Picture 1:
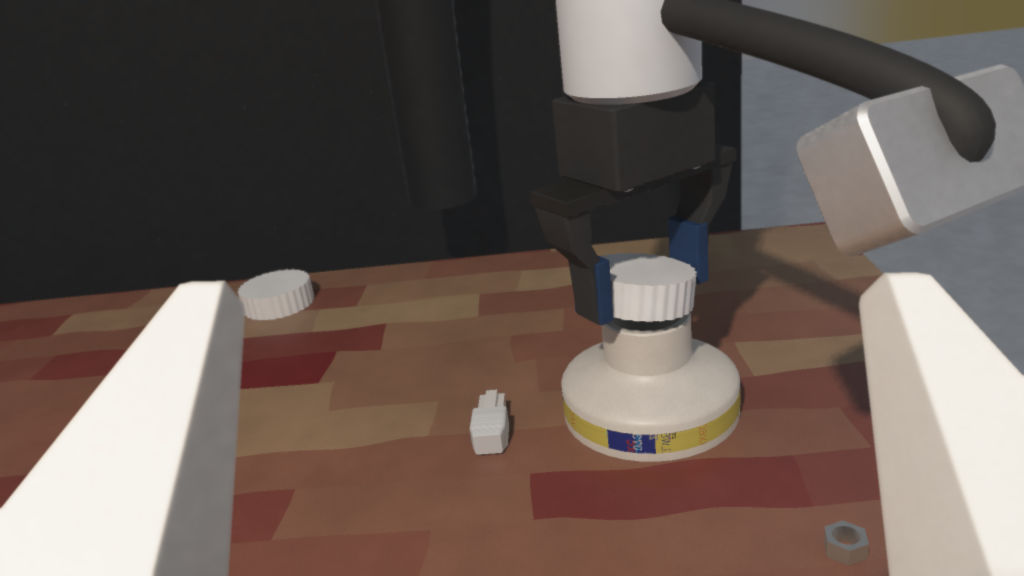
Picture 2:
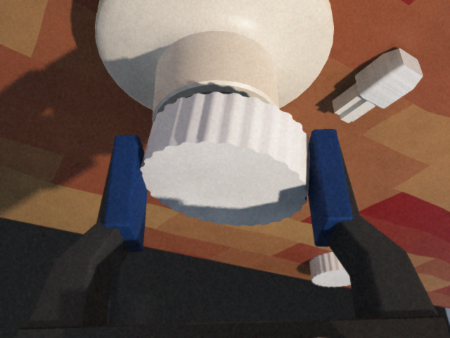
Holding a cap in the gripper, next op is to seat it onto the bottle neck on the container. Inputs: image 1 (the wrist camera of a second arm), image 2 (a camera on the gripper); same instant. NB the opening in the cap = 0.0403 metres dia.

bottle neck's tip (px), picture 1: (645, 313)
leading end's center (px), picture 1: (638, 302)
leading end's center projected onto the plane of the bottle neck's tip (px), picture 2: (229, 125)
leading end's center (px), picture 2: (230, 145)

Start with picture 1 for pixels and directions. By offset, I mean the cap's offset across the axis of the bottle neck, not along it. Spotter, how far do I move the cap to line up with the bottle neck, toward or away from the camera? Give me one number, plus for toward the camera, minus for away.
-3 mm

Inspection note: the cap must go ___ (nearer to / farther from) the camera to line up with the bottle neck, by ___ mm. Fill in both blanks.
Farther from, 3 mm
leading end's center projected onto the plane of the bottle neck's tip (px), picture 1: (638, 316)

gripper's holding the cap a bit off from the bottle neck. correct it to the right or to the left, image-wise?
to the right
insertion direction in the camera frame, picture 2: [-0.02, -0.85, 0.52]
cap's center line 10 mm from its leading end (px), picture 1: (639, 279)

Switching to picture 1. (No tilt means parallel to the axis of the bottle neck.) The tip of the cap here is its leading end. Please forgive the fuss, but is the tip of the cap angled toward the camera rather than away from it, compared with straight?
Yes
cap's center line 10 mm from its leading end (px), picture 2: (225, 174)
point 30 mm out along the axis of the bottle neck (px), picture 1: (641, 249)
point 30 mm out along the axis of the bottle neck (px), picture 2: (218, 217)
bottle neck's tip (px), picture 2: (216, 126)

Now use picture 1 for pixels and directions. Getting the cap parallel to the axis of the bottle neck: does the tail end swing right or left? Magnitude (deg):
7.0 degrees left

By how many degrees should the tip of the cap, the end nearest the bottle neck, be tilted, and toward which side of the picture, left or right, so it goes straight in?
7.0° to the right

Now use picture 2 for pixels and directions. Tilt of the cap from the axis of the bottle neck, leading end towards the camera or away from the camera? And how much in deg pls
0.2 degrees towards

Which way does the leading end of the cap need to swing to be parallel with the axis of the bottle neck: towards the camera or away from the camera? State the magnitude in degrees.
0.2 degrees away

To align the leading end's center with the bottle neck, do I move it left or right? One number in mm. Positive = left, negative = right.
4
